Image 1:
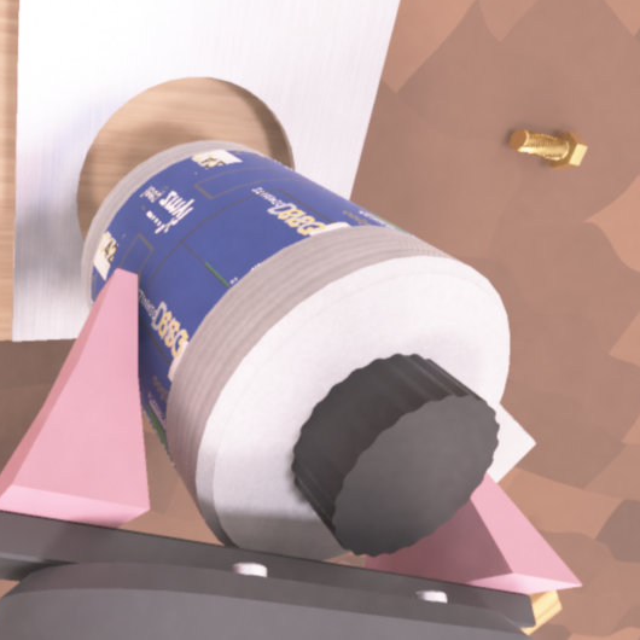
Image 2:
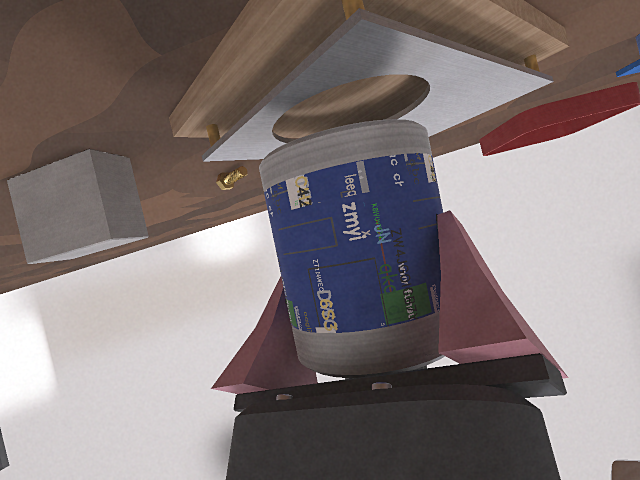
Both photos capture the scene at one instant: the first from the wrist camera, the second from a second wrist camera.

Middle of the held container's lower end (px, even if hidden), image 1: (196, 258)
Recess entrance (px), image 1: (192, 198)
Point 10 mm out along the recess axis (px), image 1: (205, 210)
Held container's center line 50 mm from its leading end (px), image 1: (292, 353)
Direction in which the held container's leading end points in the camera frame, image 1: [-0.40, -0.46, 0.80]
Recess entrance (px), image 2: (349, 116)
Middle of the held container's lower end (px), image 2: (340, 148)
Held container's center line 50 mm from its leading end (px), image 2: (366, 275)
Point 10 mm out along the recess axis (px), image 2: (355, 139)
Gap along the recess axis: 14.4 mm
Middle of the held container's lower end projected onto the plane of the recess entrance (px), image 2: (331, 112)
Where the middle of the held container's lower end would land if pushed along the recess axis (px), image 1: (179, 239)
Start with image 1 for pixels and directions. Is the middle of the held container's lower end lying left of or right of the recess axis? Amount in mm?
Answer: Left, 4.2 mm
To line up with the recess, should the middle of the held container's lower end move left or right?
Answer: Right
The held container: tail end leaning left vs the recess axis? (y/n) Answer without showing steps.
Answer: No
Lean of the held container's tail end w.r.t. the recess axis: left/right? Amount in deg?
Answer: Right, 2.4 deg
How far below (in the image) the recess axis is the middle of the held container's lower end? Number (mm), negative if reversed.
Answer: 11.6
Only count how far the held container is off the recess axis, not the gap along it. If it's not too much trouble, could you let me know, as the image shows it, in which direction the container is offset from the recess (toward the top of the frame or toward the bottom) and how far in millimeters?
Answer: Toward the bottom of the frame, 11.6 mm
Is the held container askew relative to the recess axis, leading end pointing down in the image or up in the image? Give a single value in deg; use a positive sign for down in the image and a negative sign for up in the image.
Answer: -1.2
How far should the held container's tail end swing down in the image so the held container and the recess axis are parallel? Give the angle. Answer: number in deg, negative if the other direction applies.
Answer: -1.2
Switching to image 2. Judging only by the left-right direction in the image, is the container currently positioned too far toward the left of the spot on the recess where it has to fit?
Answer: Yes
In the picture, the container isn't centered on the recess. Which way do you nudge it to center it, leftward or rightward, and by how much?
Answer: Rightward, 6.4 mm
